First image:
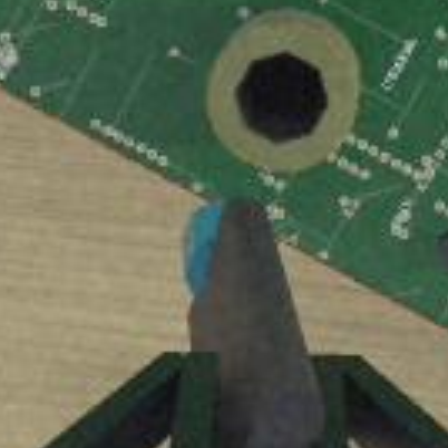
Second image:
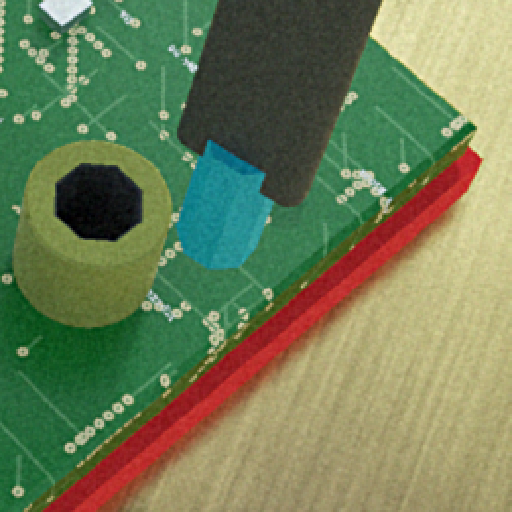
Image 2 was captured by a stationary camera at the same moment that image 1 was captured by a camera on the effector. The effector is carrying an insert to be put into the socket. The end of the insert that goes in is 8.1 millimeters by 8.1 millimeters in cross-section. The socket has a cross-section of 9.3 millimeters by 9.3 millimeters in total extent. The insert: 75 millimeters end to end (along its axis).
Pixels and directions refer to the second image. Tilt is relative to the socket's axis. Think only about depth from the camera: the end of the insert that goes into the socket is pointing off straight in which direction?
Toward the camera
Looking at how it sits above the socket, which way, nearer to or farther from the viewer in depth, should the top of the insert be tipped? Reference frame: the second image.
Toward the viewer
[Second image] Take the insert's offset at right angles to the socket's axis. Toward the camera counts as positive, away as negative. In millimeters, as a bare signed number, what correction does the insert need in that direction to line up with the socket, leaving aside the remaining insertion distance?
-6.2
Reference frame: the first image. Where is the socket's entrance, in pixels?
[281, 98]
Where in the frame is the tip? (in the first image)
[222, 236]
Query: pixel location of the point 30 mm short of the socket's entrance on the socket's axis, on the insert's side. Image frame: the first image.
[263, 146]
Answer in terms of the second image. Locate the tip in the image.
[215, 238]
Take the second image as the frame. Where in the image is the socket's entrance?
[98, 202]
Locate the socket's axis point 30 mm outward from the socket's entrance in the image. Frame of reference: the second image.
[135, 55]
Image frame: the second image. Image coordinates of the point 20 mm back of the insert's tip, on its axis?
[256, 122]
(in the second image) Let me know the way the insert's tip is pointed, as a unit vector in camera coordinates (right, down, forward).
[-0.08, 0.63, 0.77]
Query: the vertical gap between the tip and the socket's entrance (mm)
10.2
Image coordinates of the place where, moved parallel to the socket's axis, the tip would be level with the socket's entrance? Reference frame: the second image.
[199, 283]
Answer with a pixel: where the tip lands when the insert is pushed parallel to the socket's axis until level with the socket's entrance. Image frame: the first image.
[230, 215]
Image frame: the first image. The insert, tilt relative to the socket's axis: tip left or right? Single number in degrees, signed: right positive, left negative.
-7.4
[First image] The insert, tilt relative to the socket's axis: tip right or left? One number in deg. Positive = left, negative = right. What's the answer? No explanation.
7.4
